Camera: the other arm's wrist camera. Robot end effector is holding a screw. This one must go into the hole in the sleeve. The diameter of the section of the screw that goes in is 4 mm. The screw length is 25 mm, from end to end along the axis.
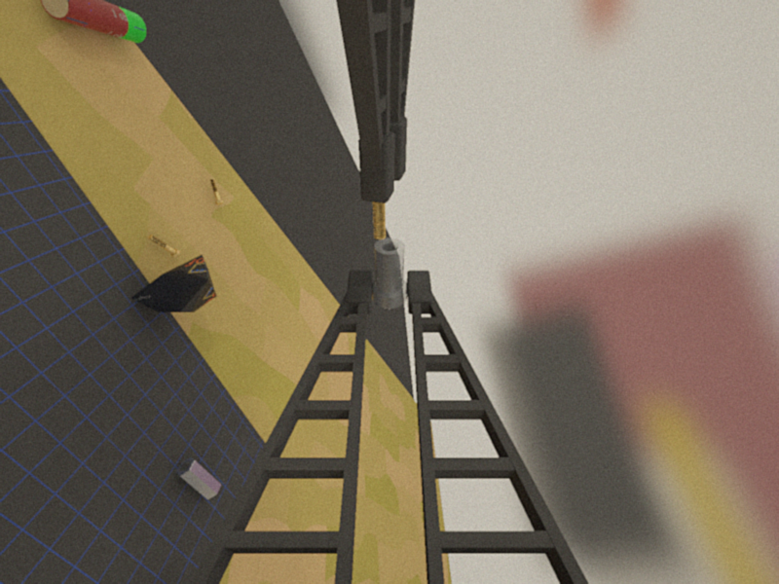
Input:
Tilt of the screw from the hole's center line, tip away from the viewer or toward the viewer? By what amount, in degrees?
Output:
0°
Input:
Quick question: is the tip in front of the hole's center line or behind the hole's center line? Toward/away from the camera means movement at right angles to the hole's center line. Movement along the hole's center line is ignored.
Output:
In front
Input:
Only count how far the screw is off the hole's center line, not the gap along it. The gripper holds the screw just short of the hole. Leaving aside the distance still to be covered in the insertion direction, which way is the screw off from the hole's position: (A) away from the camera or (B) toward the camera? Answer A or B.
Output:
B
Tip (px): (379, 236)
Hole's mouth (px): (389, 245)
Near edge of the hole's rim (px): (389, 250)
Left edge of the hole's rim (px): (381, 246)
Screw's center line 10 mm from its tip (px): (379, 208)
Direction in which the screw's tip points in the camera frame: [0.00, 0.76, 0.64]
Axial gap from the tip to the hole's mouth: 5 mm
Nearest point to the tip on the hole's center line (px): (389, 233)
